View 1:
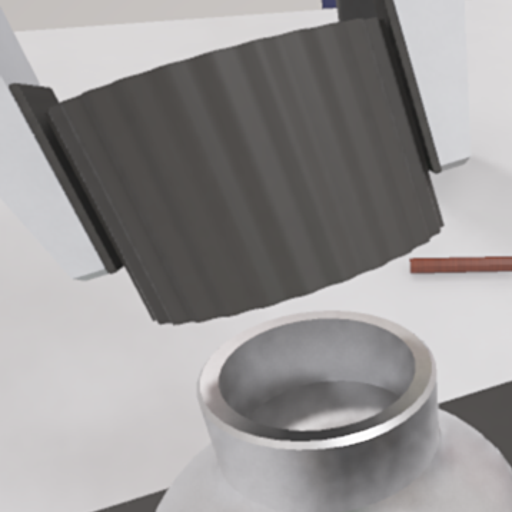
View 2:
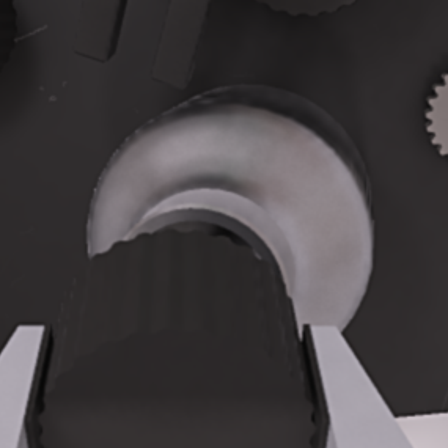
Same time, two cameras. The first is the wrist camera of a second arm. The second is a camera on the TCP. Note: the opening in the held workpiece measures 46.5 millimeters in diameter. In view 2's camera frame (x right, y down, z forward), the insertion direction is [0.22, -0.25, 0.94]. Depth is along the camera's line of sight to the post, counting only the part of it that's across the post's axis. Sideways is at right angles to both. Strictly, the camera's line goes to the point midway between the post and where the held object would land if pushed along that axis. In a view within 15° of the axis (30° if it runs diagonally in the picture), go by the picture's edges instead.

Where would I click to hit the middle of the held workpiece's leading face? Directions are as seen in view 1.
[301, 266]
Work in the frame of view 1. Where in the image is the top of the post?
[319, 368]
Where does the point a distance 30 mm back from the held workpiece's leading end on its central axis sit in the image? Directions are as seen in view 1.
[225, 76]
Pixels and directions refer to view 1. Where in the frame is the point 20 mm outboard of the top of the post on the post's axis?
[303, 275]
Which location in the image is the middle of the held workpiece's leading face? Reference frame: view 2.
[177, 327]
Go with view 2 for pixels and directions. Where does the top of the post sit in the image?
[196, 293]
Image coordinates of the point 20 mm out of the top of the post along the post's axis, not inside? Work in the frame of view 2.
[179, 324]
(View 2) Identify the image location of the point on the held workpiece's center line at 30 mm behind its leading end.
[177, 429]
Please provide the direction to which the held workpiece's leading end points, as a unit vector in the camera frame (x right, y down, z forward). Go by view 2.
[0.00, -0.54, 0.84]
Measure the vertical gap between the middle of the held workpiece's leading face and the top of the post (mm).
21.7 mm
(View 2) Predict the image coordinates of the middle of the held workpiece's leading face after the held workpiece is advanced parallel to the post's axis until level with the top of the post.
[196, 293]
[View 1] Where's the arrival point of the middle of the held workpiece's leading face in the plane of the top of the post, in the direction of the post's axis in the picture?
[319, 368]
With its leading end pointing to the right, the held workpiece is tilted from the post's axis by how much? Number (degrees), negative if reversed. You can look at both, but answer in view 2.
-19.0
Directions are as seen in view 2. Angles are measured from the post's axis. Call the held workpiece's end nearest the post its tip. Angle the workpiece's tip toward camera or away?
away
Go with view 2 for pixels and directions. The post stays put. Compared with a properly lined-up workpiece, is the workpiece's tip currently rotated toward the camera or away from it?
The tip is rotated 10.2° toward the camera.
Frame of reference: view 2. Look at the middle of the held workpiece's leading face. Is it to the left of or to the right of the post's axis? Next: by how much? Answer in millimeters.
0.0 mm
